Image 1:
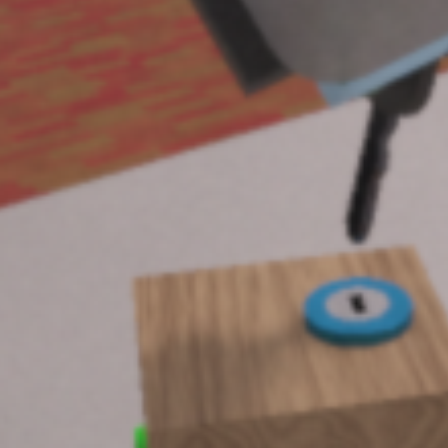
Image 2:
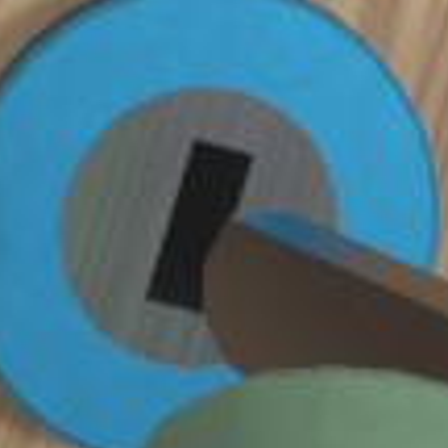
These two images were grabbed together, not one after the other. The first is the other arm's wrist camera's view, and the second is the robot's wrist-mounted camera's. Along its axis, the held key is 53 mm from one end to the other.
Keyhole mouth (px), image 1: x=357, y=303
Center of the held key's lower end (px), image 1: x=355, y=241
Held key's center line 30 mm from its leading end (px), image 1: x=387, y=105
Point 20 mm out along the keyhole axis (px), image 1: x=354, y=221
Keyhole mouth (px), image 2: x=199, y=226
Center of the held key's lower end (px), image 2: x=232, y=289
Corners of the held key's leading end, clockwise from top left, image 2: x=203, y=266, x=260, y=260, x=260, y=312, x=203, y=318
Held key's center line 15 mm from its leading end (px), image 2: x=367, y=356
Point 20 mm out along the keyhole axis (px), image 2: x=242, y=308
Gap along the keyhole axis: 15.4 mm
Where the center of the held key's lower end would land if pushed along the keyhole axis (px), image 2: x=199, y=227
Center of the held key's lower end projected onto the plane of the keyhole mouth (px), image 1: x=357, y=303

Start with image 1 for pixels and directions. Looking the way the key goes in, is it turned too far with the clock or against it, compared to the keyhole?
Against it

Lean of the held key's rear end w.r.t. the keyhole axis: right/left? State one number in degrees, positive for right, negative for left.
14.0

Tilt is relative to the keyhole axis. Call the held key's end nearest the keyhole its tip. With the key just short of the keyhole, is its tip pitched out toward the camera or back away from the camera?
Out toward the camera
